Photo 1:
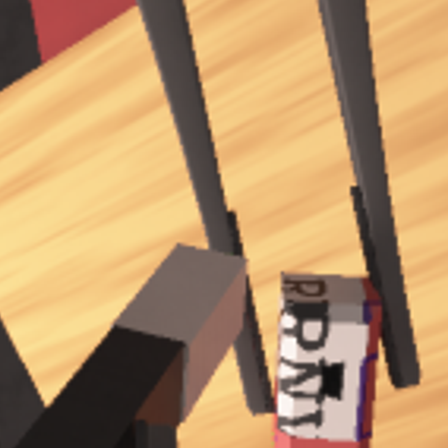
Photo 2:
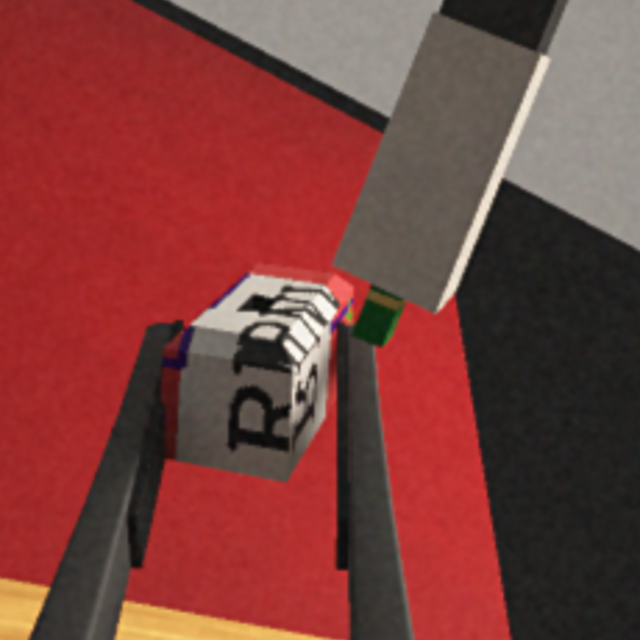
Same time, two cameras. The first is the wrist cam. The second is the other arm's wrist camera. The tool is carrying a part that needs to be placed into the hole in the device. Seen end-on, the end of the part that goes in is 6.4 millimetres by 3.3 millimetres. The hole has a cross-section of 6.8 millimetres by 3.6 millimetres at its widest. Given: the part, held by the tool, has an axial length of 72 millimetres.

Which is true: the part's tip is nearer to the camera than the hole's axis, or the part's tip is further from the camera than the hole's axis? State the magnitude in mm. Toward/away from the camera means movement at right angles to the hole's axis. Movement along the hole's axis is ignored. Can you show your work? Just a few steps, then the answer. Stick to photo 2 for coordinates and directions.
Photo 2: tip at (372, 336), hole at (258, 303)
Photo 1: tip at (222, 267), hole at (331, 380)
Let g be the gap along the axis, d the offset away from photo 2's camera, and s the offset to the right in photo 2
s ≈ 13.1 mm
In photo 2 it looks -2.7 mm out along the axis: 0.94 g + 0.34 d - 0.02 s = -2.7
In photo 1 it looks -19.4 mm out along the axis: 0.44 g + 0.9 d + 0.02 s = -19.4
Solving: g = 6.4 mm, d = -25.0 mm
So: 25.0 mm nearer

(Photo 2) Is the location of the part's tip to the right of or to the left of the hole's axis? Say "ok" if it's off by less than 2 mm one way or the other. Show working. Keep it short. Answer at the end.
Tip at (372, 336), hole at (258, 303)
Gap along the axis ≈ 6.4 mm
Pushed straight in, it lands at (367, 395)
Its miss has a component of 113.7 px to the right
Scale that way ≈ 8.66 px/mm
Offset = 113.7 / 8.66 = 13.1 mm
So: right

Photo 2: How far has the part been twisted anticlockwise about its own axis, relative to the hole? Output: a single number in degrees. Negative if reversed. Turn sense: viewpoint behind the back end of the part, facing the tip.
-3

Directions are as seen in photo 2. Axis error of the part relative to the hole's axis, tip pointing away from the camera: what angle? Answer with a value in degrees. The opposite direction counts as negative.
-3

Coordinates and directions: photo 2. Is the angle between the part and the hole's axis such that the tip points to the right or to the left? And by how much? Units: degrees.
18° left

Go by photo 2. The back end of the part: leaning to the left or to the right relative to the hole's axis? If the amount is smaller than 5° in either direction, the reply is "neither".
right

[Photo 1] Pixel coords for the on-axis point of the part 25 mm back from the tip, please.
(168, 344)

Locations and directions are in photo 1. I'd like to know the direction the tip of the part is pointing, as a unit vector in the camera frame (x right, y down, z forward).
[0.37, -0.34, 0.87]

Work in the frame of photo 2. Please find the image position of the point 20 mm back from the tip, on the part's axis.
(444, 157)

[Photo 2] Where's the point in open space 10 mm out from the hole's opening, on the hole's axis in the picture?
(263, 227)

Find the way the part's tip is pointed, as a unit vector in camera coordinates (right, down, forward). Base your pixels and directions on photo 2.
[-0.37, 0.93, 0.07]

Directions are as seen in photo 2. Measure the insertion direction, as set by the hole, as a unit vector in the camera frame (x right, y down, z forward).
[-0.07, 0.99, 0.12]

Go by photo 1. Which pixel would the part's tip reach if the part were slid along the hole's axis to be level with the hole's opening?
(223, 253)
